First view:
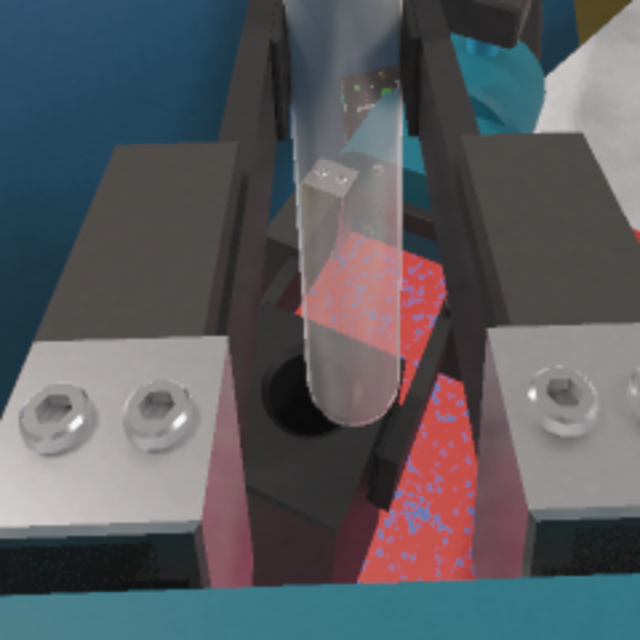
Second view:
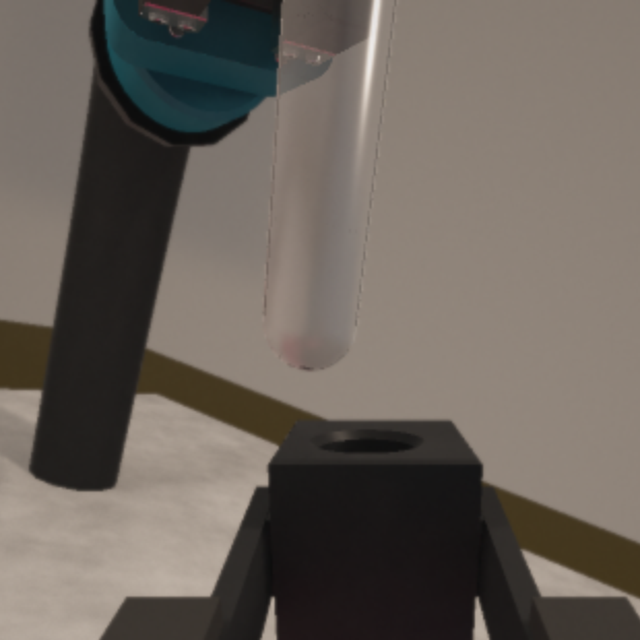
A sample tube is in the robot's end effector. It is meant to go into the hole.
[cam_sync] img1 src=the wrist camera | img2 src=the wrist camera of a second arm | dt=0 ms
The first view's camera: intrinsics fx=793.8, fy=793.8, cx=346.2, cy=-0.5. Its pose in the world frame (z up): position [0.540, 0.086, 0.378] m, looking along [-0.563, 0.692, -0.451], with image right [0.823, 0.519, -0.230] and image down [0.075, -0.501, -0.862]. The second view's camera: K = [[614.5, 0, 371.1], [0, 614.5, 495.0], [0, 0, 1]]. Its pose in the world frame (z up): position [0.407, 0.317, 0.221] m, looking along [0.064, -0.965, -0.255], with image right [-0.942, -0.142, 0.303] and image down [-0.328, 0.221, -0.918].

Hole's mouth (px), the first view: [311, 388]
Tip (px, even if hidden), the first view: [354, 405]
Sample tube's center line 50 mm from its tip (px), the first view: [350, 243]
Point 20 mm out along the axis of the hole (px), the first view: [314, 343]
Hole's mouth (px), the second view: [366, 440]
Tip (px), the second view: [305, 369]
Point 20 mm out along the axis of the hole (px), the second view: [366, 352]
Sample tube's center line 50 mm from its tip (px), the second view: [328, 129]
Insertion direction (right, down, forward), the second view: [0.00, 0.96, 0.29]
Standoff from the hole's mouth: 15.7 mm
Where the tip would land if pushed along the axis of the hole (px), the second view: [307, 433]
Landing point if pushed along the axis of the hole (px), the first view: [350, 440]

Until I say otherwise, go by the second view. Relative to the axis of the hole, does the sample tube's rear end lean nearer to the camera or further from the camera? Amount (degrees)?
Nearer, 6.7°

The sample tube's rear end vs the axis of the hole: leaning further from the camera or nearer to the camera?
Nearer

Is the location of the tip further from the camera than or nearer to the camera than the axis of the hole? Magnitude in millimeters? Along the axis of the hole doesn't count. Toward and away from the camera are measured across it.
Further, 9.0 mm

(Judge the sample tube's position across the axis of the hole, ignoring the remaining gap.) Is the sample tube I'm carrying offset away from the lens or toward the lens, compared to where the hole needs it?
It's offset away from the lens.

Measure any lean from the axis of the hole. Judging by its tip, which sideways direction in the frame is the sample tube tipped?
Left

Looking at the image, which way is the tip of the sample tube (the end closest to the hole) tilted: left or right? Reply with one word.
left

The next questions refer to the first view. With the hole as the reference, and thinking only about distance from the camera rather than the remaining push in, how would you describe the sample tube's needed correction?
Further from the camera

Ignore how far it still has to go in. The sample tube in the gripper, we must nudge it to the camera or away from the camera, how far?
Away from the camera, 12.5 mm.
